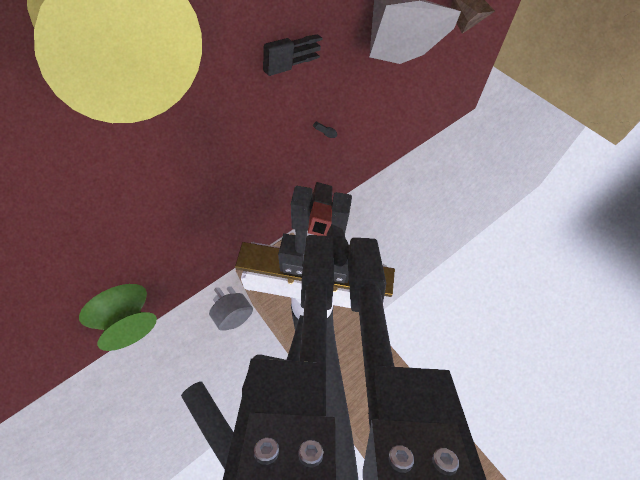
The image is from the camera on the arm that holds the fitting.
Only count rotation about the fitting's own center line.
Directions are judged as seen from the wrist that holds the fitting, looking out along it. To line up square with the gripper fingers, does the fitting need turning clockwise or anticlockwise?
anticlockwise
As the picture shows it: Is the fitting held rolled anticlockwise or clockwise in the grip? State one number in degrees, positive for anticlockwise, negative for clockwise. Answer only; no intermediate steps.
-23
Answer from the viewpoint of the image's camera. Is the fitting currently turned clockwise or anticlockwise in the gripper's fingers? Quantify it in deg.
23 degrees clockwise
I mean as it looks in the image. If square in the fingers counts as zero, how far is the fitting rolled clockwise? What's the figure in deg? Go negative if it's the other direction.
23
